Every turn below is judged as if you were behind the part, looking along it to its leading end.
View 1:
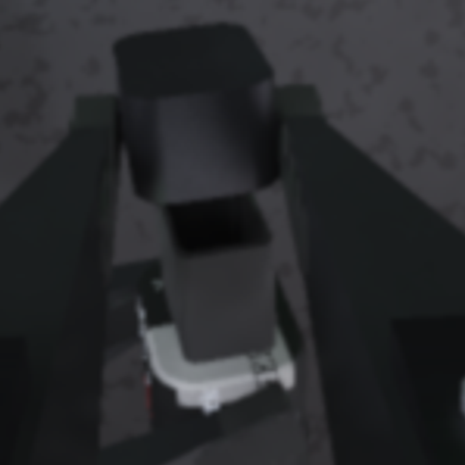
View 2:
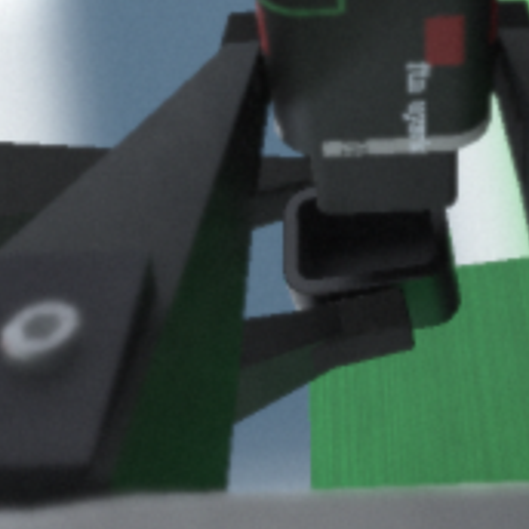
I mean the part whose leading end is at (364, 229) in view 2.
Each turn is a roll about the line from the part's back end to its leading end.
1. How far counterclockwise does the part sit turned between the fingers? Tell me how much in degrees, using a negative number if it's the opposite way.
7

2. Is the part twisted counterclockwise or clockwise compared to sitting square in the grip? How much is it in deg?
7° counterclockwise

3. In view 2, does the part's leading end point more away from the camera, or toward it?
Toward
